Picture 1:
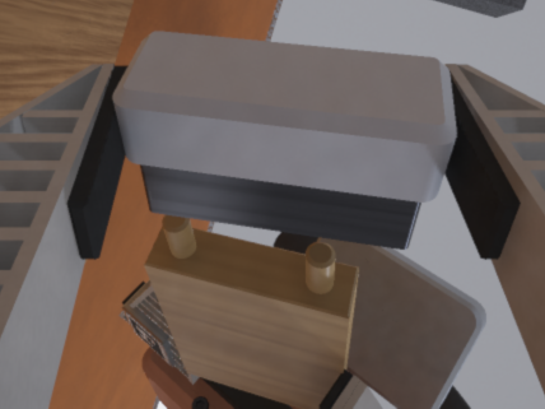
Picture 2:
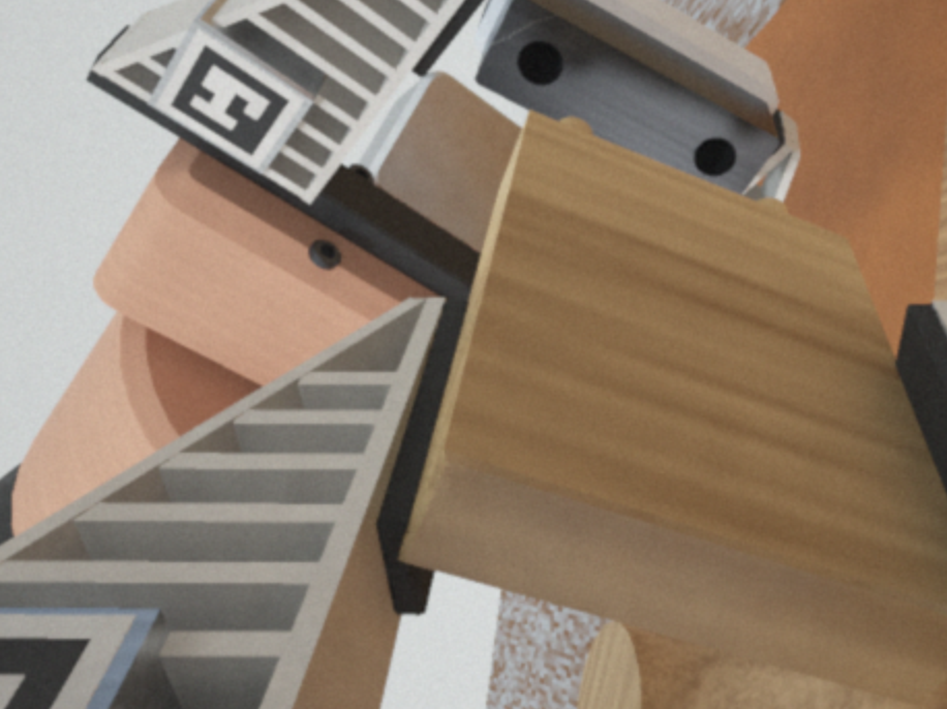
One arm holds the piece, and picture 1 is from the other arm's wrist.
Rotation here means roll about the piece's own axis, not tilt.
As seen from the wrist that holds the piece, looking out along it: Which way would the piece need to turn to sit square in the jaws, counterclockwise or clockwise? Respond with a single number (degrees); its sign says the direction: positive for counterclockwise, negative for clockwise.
23

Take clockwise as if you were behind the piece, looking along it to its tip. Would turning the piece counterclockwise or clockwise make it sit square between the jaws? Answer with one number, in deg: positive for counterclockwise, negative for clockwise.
23
